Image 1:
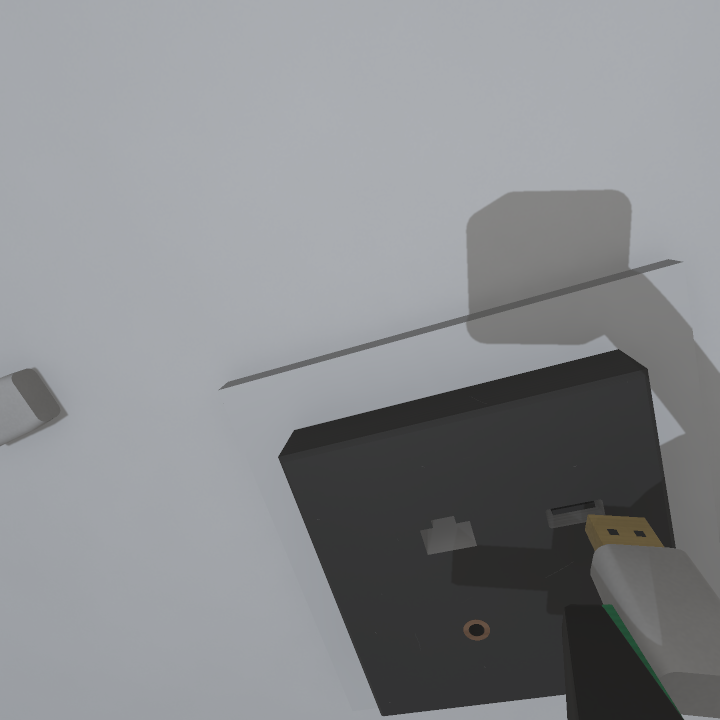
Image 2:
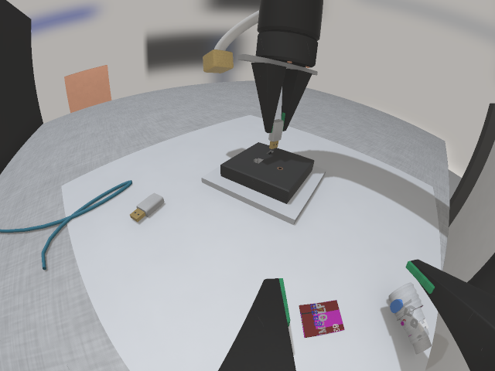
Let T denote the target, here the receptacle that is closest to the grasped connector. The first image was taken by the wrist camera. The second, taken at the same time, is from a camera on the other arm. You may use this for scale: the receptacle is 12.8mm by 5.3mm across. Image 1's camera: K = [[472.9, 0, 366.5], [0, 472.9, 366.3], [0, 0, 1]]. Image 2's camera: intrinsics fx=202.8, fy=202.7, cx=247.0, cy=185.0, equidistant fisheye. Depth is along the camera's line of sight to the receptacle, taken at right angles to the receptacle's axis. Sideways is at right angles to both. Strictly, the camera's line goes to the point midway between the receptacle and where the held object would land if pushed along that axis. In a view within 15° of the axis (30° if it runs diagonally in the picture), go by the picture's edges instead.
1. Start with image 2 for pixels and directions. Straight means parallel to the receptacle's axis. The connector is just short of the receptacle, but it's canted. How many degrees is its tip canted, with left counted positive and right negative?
+2.2°
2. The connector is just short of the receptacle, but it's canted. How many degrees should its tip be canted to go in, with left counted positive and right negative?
-2.2°
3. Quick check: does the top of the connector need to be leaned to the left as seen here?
Yes.
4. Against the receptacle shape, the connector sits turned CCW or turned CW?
CW
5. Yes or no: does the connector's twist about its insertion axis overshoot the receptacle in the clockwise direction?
Yes
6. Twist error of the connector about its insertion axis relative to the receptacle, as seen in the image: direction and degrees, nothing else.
clockwise 17.2°
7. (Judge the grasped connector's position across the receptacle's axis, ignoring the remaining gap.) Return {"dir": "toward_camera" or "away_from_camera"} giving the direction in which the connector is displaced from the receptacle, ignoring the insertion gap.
{"dir": "away_from_camera"}
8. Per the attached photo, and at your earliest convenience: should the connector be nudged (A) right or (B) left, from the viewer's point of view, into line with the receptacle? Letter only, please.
B
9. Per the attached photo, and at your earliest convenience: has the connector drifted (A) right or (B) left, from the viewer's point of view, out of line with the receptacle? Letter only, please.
A
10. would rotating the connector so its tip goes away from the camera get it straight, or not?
no
